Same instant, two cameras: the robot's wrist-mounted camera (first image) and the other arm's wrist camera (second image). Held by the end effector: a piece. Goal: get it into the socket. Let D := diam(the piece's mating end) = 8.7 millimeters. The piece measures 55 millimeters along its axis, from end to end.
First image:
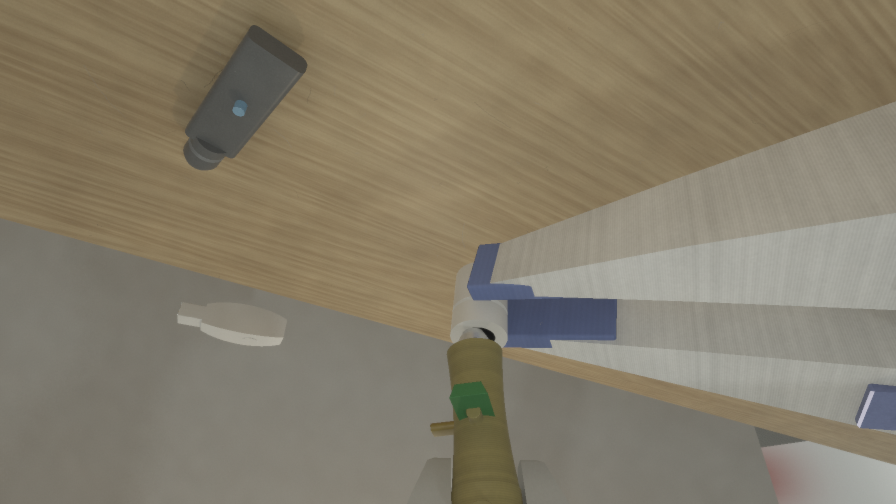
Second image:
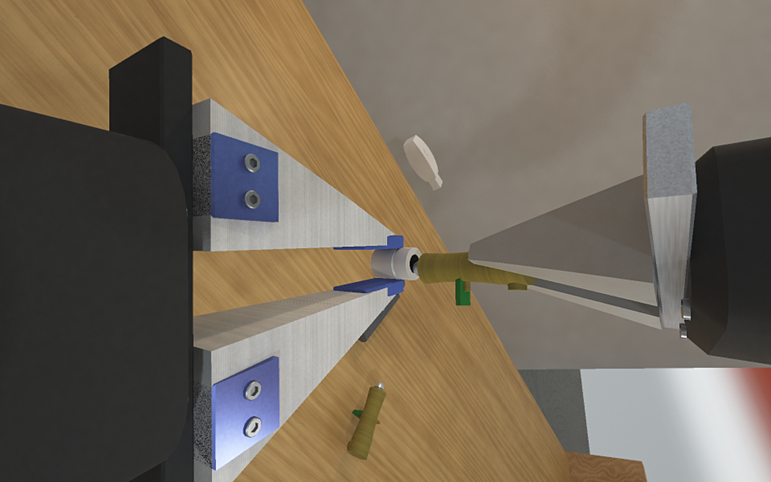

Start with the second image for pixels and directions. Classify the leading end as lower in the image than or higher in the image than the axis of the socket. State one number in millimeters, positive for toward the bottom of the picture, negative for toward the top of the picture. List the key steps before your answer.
Leading end at [416, 268], socket at [414, 263]
Gap along the axis ≈ 0.5 mm
Pushed straight in, it lands at [415, 268]
Its miss has a component of 4.9 px toward the bottom of the picture
Scale that way ≈ 1.97 px/mm
Offset = 4.9 / 1.97 = 2.5 mm
Answer: +2.5

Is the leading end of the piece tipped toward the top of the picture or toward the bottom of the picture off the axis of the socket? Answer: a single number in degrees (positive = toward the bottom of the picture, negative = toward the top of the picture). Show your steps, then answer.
Leading end at [416, 268]
30 mm back along its center line: [470, 266]
If it were straight, that would be at [473, 270]
The difference has a component of 4.3 px toward the top of the picture
At about 2.25 px/mm, that's 4.3 / 2.25 = 1.9 mm
Its rear end leans asin(1.9 / 30) = 4° that way, so its leading end points toward the bottom of the picture
Answer: +4

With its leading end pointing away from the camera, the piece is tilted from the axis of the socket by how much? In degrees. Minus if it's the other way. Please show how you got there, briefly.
Leading end at [416, 268]
30 mm back along its center line: [470, 266]
If it were straight, that would be at [473, 270]
The difference has a component of 2.8 px nearer to the camera
At about 0.88 px/mm, that's 2.8 / 0.88 = 3.2 mm
Its rear end leans asin(3.2 / 30) = 6° that way, so its leading end points further from the camera
Answer: +6

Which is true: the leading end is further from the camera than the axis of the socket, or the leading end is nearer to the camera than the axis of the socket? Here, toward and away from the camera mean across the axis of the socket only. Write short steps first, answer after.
The second image: leading end at [416, 268], socket at [414, 263]
The first image: leading end at [472, 333], socket at [478, 337]
Let g be the gap along the axis, d the offset away from the second image's camera, and s the offset downward in the second image
s ≈ 2.5 mm
In the second image it looks 1.0 mm out along the axis: 0.84 g + 0.54 d - 0.01 s = 1.0
In the first image it looks -1.7 mm across the axis (right is positive): -0.97 d - 0.24 s = -1.7
Solving: g = 0.5 mm, d = 1.1 mm
Answer: further
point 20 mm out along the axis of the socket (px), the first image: [475, 400]
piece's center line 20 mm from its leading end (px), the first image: [478, 399]
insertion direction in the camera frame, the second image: [-0.79, 0.02, 0.61]
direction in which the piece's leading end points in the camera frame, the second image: [-0.72, 0.09, 0.69]
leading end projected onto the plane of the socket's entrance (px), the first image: [473, 332]

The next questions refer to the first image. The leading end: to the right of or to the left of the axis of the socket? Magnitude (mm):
left, 1.7 mm

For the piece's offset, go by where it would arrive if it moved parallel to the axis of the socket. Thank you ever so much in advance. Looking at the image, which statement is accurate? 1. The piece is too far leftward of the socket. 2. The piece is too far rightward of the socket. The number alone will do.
1
